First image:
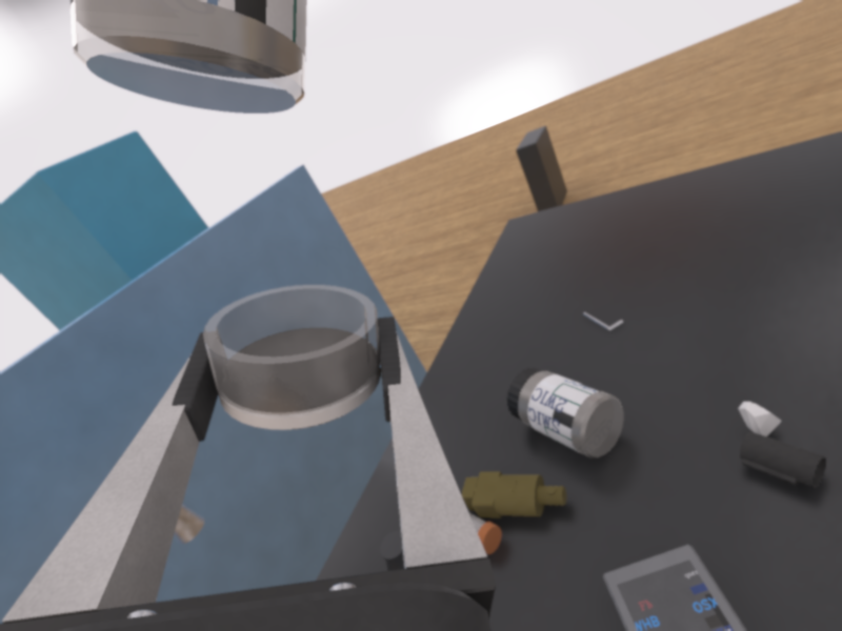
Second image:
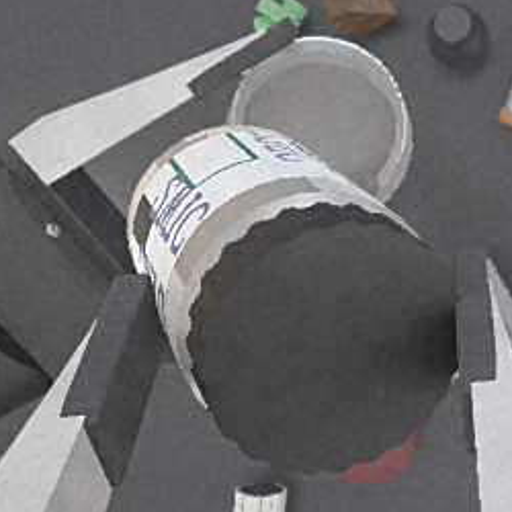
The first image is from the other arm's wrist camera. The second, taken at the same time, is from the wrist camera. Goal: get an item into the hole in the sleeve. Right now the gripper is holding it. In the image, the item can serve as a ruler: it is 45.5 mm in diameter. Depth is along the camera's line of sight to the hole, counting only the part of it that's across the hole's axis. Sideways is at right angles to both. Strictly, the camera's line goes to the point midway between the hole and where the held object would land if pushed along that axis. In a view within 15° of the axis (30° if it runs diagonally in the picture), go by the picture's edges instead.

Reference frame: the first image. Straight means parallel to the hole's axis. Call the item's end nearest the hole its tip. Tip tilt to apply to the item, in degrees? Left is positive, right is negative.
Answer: -10°
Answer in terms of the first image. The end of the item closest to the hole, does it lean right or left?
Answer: It leans left.
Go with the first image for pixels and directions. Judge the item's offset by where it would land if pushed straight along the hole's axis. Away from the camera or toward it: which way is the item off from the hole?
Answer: toward
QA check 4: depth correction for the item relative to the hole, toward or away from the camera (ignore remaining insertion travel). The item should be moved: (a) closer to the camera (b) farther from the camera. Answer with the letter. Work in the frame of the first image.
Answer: b
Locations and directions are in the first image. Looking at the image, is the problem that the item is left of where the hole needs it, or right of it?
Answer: It's left of it.
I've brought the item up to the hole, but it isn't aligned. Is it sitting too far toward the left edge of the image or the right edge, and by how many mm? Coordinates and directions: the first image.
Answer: The left edge, 12.9 mm
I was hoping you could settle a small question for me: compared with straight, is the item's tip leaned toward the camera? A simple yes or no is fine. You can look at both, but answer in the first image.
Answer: Yes
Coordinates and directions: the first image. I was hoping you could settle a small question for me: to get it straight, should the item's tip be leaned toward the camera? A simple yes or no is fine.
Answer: No
